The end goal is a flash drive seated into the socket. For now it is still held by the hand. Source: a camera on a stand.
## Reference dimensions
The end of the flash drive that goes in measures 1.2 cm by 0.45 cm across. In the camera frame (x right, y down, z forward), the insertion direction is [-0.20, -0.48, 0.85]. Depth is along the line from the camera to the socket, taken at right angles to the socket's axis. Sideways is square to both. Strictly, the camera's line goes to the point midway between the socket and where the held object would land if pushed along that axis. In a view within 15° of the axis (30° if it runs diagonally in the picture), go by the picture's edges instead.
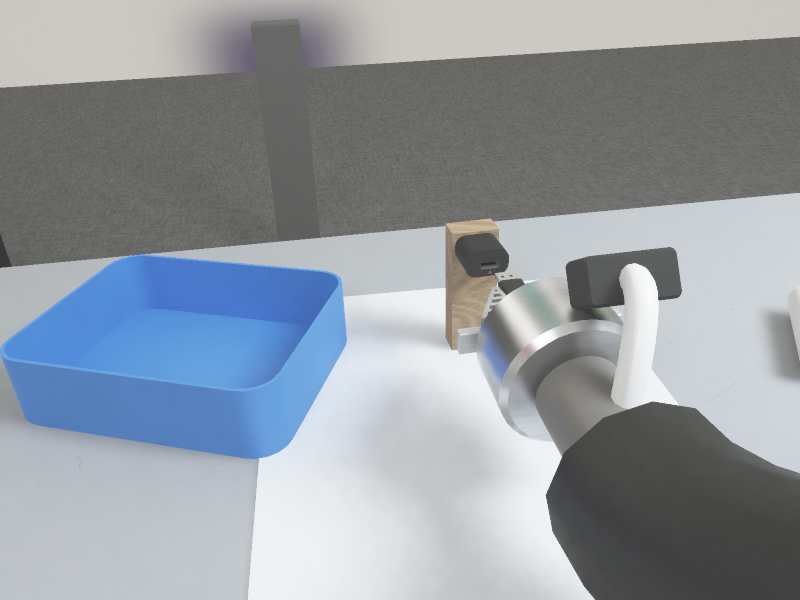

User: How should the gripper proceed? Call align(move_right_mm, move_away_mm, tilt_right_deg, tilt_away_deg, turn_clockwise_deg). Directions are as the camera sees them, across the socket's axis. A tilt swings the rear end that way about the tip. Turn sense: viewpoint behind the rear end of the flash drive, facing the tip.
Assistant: align(-3.6, 1.6, 2, -1, 0)
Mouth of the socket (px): [489, 265]
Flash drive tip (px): [503, 275]
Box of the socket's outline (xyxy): [480, 261, 499, 269]
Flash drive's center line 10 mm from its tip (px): [508, 282]
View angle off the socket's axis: 33 degrees
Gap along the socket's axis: 21.2 mm
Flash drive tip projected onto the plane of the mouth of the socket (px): [493, 260]
